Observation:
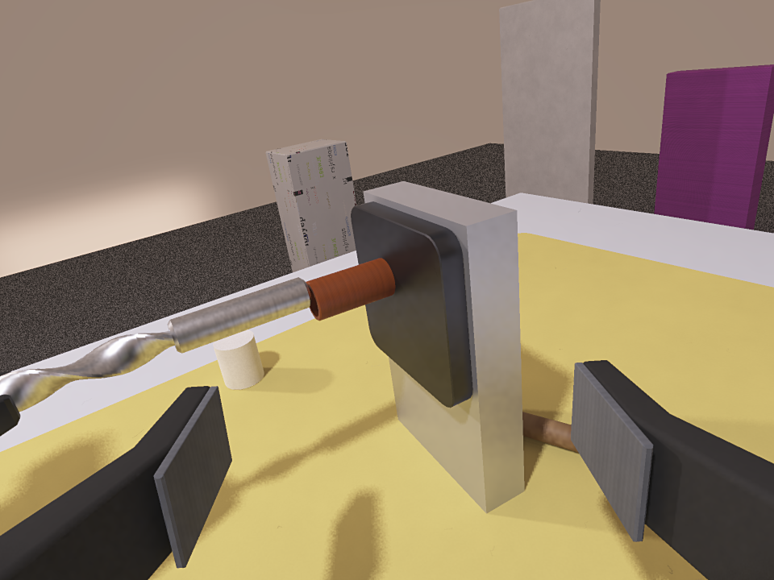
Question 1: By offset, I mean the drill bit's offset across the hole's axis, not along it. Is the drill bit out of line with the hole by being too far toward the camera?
Yes
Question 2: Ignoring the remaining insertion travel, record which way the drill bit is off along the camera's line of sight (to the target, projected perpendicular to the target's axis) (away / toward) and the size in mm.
Toward, 3.1 mm
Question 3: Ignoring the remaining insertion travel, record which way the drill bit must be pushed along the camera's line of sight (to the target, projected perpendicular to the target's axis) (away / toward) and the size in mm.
Away, 3.1 mm
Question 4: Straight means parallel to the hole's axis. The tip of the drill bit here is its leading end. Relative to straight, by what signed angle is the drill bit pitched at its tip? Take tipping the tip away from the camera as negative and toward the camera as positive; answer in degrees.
-2°
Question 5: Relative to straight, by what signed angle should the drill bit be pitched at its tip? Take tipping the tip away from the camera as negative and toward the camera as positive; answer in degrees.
+2°
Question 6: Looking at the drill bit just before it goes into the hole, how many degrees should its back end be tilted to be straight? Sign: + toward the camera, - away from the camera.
-2°
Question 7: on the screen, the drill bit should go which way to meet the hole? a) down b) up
a
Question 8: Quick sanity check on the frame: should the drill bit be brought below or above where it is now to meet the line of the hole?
Below
